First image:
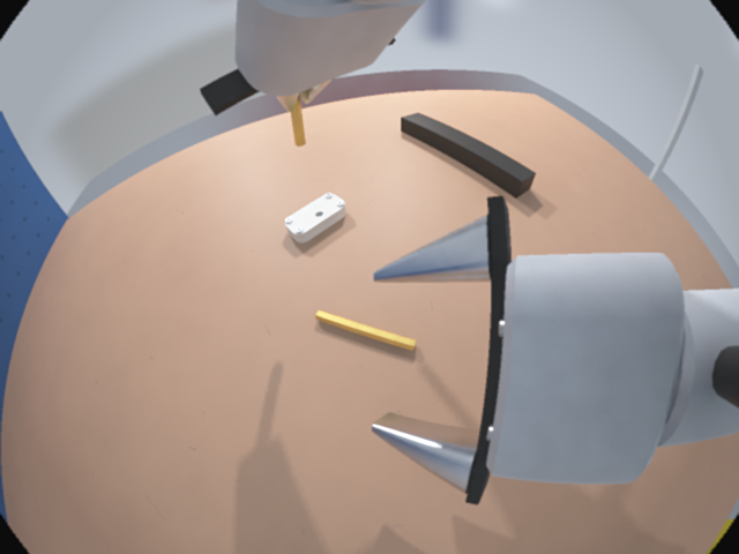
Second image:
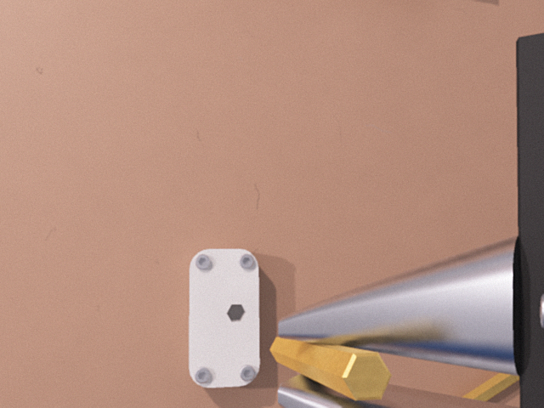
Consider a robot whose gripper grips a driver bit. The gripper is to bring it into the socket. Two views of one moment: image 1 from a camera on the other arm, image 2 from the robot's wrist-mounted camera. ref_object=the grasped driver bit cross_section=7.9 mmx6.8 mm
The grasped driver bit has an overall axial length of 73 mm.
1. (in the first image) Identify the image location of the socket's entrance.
(319, 214)

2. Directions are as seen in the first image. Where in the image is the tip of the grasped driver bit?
(300, 144)

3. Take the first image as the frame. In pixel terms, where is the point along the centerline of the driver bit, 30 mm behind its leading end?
(295, 107)

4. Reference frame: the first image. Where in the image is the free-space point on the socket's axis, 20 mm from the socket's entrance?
(314, 197)

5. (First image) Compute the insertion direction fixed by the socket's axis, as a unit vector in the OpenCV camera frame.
[0.07, 0.57, 0.82]

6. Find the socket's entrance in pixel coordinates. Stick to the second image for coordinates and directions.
(236, 313)

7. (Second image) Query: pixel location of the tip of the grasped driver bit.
(282, 349)

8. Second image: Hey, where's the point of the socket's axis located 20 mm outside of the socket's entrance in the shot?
(241, 317)

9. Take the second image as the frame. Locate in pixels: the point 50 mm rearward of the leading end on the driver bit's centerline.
(328, 363)

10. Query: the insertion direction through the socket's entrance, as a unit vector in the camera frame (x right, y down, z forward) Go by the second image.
[-0.16, 0.12, 0.98]

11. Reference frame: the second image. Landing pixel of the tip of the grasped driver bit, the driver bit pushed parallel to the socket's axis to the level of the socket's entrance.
(251, 320)

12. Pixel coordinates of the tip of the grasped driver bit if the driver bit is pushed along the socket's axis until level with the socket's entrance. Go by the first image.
(320, 219)

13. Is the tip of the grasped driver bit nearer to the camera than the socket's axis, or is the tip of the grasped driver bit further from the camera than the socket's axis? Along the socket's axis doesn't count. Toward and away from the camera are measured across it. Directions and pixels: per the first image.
Nearer

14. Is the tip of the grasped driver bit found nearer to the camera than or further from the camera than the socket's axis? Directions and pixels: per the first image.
Nearer

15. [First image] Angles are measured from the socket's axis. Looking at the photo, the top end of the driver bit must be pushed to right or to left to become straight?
left

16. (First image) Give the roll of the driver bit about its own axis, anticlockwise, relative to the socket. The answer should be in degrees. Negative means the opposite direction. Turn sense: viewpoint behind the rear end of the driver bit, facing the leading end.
-0.4

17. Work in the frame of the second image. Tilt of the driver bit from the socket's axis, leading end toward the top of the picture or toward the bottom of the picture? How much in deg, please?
Down, 5.7°

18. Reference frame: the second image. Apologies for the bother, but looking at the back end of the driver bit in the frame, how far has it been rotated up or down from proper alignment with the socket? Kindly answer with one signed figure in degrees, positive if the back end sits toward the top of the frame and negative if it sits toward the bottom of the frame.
+5.7°

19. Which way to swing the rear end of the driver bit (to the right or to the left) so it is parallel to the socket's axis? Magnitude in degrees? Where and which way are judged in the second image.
Right, 0.1°

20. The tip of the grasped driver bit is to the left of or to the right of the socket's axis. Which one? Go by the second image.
Right

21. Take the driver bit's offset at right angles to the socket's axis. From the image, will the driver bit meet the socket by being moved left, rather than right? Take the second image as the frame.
Yes
